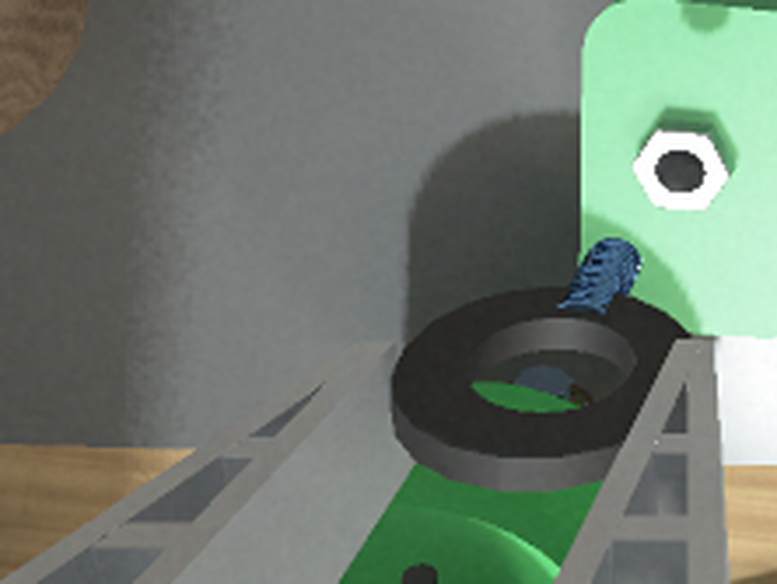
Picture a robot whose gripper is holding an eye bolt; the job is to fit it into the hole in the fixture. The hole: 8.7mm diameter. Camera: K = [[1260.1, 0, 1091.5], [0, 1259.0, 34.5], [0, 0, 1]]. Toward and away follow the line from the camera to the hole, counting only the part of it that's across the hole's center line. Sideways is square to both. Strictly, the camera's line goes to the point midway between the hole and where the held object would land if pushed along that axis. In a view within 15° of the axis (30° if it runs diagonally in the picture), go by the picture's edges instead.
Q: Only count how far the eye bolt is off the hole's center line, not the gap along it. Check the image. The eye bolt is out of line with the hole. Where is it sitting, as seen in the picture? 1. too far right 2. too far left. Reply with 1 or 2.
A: 2

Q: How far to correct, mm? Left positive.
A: -1.6 mm

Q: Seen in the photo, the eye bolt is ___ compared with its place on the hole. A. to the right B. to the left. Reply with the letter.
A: B

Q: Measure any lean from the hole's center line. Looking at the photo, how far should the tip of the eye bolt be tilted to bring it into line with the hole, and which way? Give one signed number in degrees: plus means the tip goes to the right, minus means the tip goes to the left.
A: 2°
